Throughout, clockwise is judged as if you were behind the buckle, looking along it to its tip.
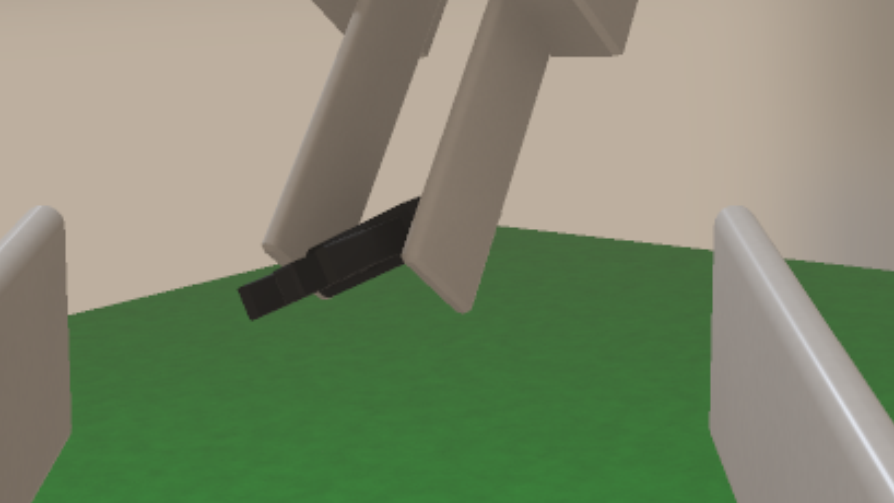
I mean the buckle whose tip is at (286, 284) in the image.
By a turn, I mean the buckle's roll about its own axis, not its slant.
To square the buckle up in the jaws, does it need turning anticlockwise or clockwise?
Anticlockwise
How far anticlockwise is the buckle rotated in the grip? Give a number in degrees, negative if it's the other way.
-24
